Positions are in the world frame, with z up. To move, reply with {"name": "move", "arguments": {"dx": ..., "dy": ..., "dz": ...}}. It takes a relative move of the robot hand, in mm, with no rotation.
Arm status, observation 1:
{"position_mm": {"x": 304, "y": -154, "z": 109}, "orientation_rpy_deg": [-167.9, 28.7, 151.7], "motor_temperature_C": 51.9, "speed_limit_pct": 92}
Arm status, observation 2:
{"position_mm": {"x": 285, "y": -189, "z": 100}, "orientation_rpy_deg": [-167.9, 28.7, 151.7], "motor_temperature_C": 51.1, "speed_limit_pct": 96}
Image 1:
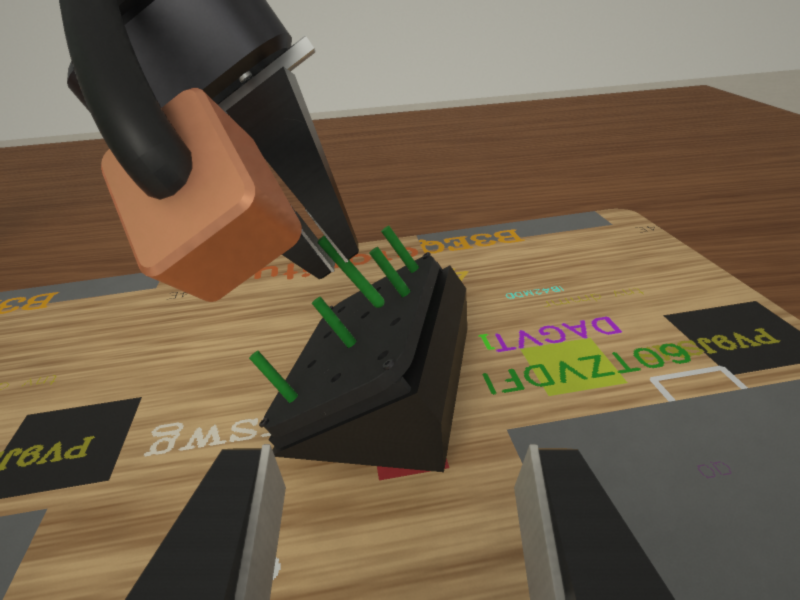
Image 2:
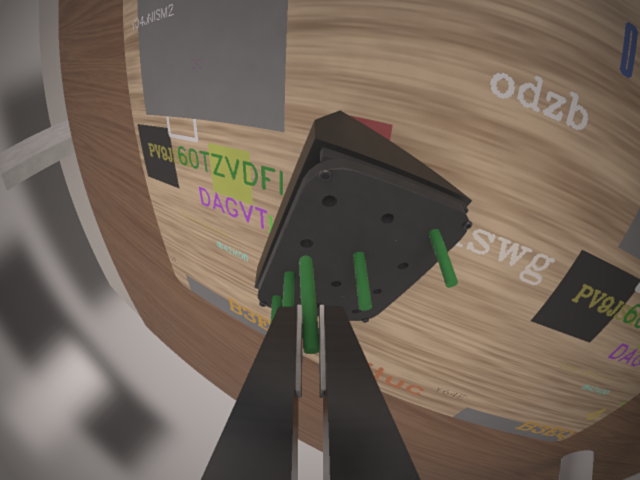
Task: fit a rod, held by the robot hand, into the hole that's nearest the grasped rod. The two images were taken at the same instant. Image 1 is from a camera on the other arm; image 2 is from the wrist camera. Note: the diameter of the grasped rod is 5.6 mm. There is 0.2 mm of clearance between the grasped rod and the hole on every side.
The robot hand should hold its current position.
{"name": "move", "arguments": {"dx": 0, "dy": 0, "dz": 0}}
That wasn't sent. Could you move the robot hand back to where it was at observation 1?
{"name": "move", "arguments": {"dx": 19, "dy": 35, "dz": 9}}
